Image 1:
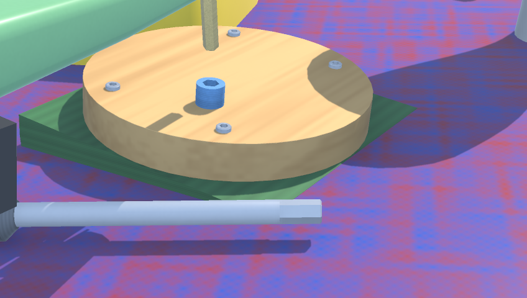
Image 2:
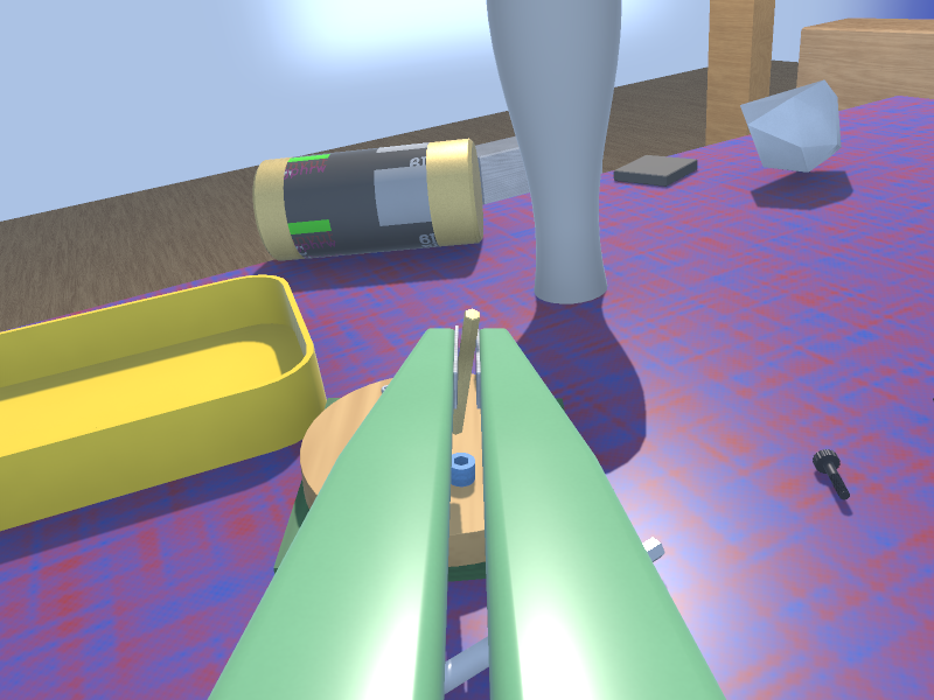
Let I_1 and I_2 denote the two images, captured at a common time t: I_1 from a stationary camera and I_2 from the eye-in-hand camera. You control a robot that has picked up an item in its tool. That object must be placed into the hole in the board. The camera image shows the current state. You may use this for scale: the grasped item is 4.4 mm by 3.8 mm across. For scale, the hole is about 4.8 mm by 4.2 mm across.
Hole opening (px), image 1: (210, 83)
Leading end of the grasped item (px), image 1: (210, 47)
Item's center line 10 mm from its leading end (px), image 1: (209, 18)
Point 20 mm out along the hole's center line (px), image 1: (214, 15)
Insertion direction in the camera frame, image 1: [-0.08, 0.88, 0.46]
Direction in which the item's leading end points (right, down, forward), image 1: [0.00, 0.71, 0.71]
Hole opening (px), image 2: (461, 460)
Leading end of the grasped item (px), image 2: (455, 429)
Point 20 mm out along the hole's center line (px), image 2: (460, 402)
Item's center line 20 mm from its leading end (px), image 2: (462, 382)
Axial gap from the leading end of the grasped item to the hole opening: 10.0 mm
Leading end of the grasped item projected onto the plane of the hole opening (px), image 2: (455, 458)
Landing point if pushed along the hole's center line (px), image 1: (209, 80)
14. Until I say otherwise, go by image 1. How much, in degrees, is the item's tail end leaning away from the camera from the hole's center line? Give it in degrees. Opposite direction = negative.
-17
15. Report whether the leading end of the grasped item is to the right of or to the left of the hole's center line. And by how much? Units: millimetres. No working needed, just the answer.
Left, 0.5 mm
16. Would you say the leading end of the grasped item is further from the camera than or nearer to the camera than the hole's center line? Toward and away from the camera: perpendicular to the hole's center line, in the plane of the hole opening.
Further
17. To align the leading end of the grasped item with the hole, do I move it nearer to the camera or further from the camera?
Nearer
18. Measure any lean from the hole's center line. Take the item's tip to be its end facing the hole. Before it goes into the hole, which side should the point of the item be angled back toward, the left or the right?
It should be angled back toward the left.
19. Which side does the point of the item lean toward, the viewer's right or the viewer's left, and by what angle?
The viewer's right, 5°
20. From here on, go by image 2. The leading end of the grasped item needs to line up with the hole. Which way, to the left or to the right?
Right
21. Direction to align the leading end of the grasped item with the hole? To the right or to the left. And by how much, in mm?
Right, 1.6 mm
